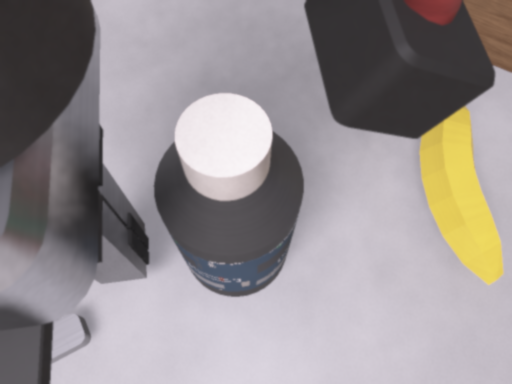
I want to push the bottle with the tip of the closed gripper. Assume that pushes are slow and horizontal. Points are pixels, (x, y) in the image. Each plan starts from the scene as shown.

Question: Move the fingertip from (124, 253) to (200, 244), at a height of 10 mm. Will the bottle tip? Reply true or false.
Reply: false

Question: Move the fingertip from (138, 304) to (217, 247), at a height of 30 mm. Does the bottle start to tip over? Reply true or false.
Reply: false

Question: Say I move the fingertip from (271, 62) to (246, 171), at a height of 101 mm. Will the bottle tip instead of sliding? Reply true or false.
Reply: true

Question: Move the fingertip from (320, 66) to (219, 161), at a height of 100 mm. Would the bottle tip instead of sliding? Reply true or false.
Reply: true
